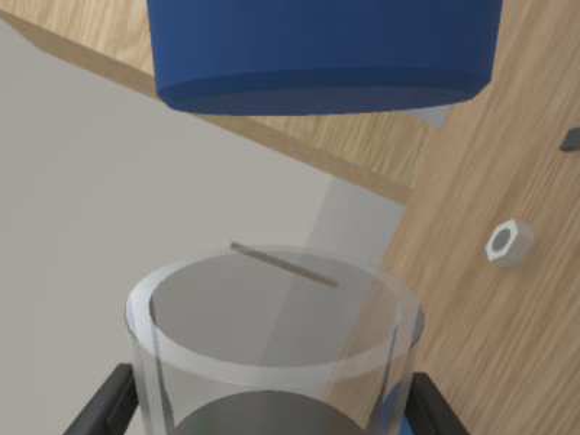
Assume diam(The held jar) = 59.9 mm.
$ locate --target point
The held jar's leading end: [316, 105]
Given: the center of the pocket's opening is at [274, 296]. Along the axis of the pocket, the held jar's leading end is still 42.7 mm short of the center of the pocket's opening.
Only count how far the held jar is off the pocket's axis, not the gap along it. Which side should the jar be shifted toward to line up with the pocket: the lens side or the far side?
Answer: the far side
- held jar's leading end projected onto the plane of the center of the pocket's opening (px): [303, 304]
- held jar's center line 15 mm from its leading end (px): [318, 10]
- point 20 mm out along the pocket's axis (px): [276, 216]
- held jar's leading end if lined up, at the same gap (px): [280, 102]

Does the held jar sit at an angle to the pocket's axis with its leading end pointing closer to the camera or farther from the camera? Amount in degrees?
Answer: closer, 9°

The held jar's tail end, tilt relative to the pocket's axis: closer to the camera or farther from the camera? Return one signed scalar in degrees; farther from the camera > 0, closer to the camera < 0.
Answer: 9
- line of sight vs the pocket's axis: 63°
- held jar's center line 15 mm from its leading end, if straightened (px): [323, 7]

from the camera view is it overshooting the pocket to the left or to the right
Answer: to the right

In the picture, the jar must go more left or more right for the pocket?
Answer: More left
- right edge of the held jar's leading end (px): [466, 101]
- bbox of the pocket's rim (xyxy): [149, 251, 399, 367]
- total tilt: 10°
